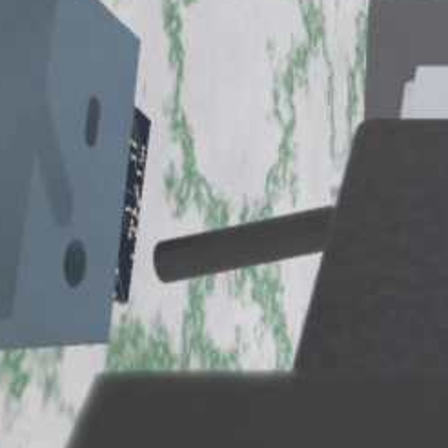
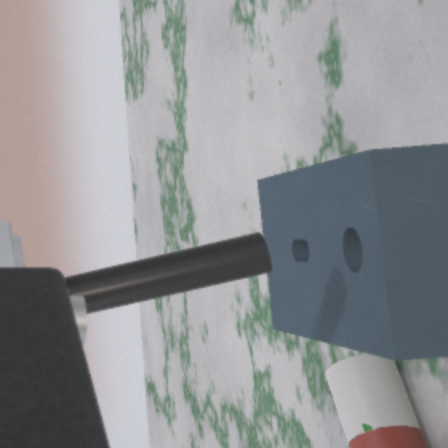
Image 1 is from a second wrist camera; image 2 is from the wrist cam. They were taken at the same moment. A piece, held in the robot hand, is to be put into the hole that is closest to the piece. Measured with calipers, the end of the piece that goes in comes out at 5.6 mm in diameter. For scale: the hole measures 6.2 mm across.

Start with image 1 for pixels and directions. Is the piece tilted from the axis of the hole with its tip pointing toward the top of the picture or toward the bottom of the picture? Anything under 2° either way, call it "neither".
Down
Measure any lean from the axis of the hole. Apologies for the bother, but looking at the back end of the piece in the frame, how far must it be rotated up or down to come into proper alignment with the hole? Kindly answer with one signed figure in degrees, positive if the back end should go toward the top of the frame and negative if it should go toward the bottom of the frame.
-7°
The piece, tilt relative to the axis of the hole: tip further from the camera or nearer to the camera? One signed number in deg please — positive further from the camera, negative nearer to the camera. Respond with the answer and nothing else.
8
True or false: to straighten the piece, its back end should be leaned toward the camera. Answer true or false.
false
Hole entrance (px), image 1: (75, 263)
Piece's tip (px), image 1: (164, 261)
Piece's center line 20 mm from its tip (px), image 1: (307, 232)
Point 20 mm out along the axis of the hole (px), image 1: (225, 253)
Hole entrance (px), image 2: (352, 249)
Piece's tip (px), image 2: (264, 252)
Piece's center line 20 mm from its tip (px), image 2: (116, 286)
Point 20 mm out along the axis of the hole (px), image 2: (201, 261)
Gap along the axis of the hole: 11.7 mm
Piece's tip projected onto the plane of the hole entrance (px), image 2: (353, 245)
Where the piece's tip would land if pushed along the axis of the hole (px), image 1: (76, 267)
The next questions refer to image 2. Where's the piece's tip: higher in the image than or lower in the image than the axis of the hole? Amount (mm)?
Higher, 0.6 mm
